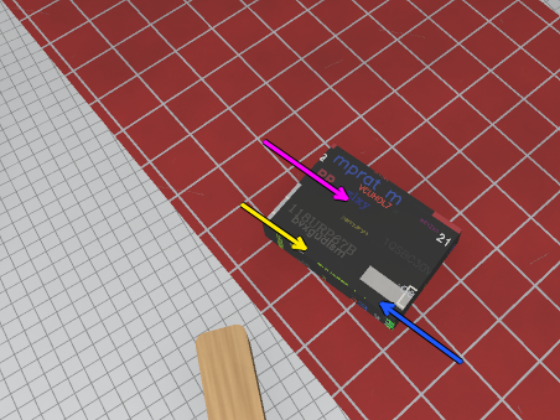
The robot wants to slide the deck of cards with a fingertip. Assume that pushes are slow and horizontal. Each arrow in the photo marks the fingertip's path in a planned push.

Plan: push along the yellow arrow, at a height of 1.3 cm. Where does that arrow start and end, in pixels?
From (242, 204) to (304, 248)

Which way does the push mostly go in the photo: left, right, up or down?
right

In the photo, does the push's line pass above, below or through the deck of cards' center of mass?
Below it

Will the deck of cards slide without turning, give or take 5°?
No
